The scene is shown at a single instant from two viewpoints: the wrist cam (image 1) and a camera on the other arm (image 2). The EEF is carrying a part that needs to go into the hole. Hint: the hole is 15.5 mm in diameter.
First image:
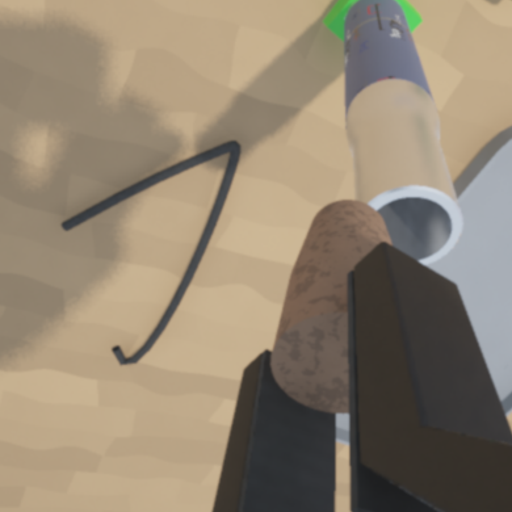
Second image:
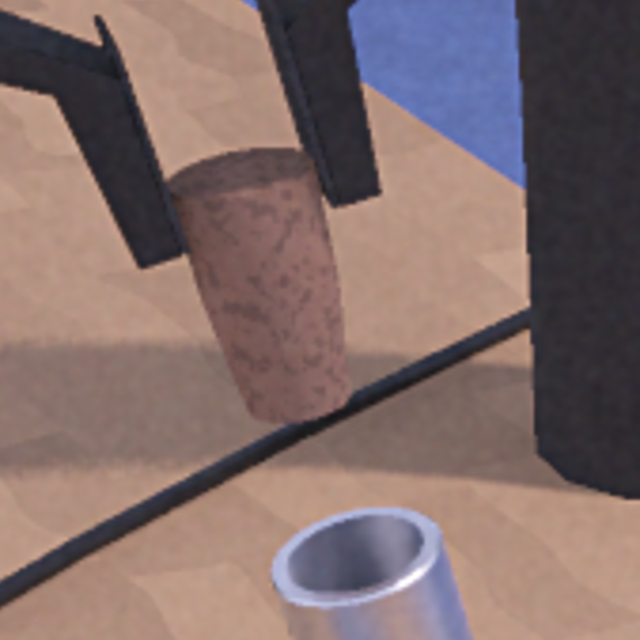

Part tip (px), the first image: (348, 232)
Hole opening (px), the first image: (409, 231)
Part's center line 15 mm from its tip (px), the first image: (346, 298)
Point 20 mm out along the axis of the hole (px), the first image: (423, 317)
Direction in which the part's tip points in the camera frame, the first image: [0.03, -0.54, 0.84]
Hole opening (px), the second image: (354, 553)
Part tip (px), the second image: (299, 402)
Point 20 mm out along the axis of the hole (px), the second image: (301, 393)
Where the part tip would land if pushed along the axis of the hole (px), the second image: (329, 491)
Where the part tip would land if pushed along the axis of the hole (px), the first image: (347, 187)

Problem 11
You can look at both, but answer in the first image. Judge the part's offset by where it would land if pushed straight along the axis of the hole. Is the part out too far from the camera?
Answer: No

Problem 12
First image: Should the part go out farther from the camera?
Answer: Yes

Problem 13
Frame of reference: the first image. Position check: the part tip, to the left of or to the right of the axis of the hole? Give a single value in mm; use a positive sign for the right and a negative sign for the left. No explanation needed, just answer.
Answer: -10.0

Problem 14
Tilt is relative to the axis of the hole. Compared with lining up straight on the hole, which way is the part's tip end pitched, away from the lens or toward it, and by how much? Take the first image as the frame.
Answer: Away from the lens, 6.7°
